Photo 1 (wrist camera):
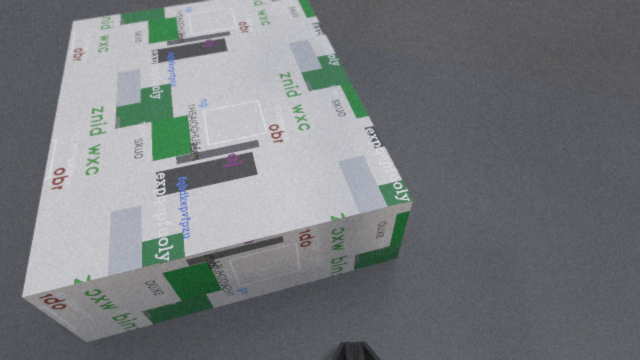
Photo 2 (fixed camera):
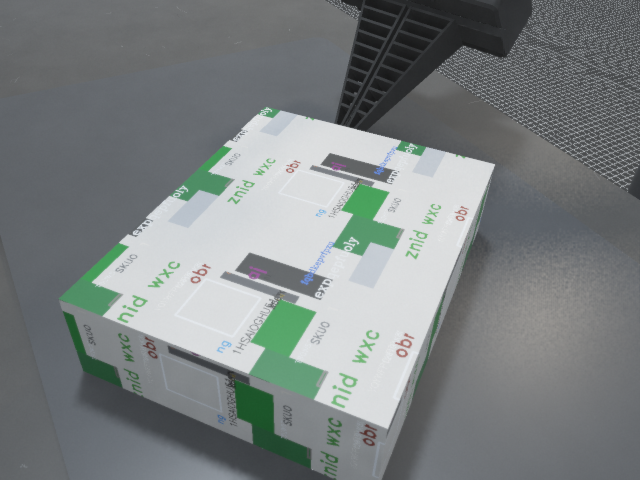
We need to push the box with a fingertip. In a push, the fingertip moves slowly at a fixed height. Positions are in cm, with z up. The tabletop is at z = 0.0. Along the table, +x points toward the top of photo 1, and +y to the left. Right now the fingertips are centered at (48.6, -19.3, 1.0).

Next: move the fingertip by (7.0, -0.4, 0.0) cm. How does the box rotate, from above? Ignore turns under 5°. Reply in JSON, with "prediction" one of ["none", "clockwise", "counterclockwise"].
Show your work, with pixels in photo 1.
The push goes from (353, 350) to (354, 203).
In photo 1, it goes mostly up.
The center of mass is at (216, 126). Projected to the push's height, it's at (221, 143).
The push's line passes right of the center of mass.
Pushing up, right of the center of mass, turns it counterclockwise.
Answer: {"prediction": "counterclockwise"}

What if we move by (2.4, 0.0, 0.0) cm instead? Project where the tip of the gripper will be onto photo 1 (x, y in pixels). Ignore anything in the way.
(350, 291)

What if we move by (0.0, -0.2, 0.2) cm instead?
(359, 348)
